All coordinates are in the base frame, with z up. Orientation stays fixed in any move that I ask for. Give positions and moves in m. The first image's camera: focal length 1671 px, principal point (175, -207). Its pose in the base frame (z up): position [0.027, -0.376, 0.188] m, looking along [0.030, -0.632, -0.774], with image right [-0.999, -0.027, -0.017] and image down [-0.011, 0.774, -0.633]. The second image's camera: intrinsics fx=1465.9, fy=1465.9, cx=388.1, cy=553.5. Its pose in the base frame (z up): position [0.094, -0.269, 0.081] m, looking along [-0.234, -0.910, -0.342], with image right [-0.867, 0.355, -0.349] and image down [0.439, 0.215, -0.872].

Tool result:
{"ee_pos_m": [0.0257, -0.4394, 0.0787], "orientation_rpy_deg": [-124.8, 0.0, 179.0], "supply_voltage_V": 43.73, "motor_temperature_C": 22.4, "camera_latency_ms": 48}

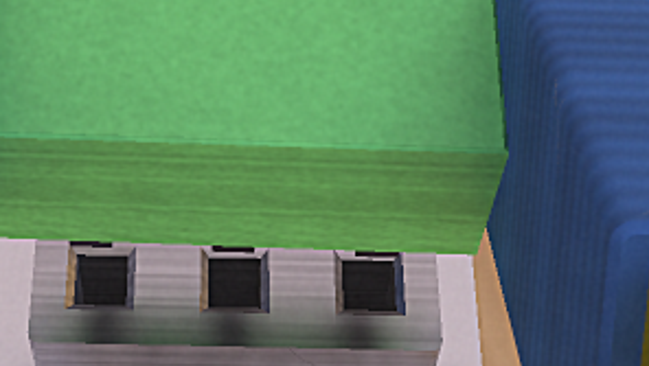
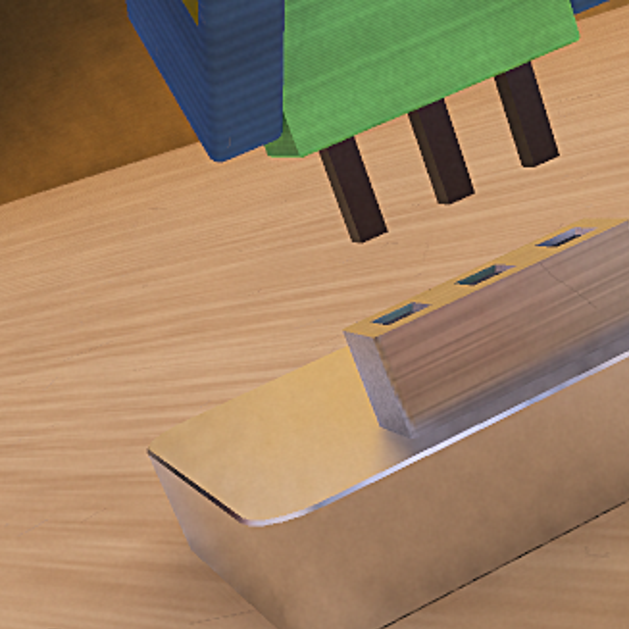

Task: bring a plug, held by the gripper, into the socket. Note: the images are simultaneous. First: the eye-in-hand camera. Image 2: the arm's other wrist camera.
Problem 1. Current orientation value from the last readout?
[-124.8, 0.0, 179.0]

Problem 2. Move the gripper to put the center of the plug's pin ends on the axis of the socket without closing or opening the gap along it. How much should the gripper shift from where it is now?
[-0.0002, 0.0000, 0.0000]

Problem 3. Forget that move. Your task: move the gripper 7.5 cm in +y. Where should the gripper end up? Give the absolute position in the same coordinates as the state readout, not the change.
[0.0257, -0.3644, 0.0787]
